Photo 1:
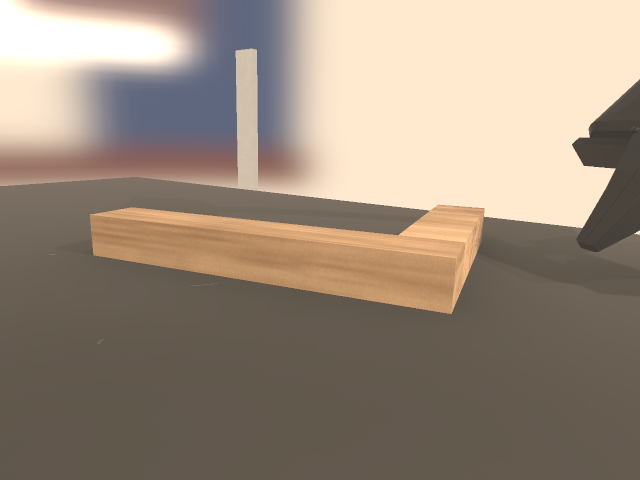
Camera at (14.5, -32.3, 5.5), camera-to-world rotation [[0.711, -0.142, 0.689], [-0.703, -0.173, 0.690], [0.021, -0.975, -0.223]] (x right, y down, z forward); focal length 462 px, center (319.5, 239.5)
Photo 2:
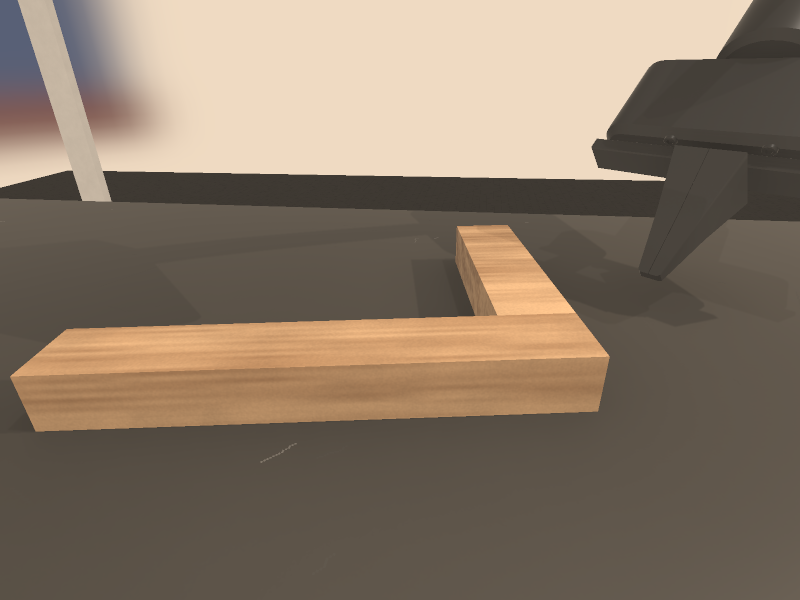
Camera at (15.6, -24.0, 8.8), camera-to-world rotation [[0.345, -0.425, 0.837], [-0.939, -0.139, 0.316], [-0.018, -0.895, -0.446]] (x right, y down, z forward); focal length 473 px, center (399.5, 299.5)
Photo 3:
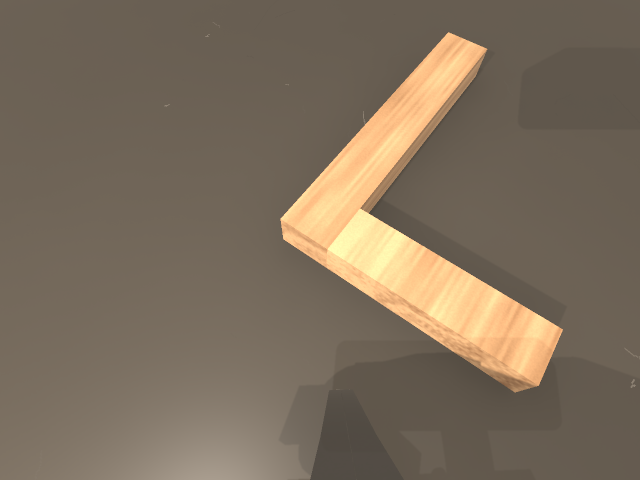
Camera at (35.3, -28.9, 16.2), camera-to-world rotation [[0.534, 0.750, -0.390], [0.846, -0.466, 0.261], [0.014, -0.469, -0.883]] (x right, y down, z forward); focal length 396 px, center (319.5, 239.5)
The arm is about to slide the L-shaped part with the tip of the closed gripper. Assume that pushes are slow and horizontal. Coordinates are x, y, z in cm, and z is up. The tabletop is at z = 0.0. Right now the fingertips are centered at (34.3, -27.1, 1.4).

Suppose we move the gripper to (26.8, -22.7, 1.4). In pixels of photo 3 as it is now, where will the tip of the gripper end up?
(330, 190)

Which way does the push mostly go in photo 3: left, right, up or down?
up

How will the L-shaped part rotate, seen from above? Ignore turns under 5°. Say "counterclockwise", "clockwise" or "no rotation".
clockwise

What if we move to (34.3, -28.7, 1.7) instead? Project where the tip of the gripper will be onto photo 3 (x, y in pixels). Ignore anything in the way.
(301, 419)

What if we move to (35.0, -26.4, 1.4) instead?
(368, 399)
